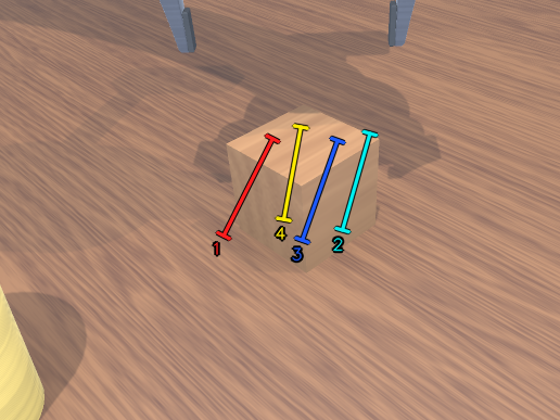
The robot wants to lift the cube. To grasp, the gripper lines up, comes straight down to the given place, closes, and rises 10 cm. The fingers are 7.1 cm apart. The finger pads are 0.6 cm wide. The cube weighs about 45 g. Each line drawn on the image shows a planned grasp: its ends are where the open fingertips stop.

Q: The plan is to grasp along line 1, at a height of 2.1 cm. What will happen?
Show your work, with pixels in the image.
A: Open fingertips: (223, 235) and (272, 138)
Way in: clear.
The fingers overlap it by 2.1 cm from their tips.
They meet a corner or a slope.
That's too steep for friction to hold.
Answer: It slips out as the fingers close.
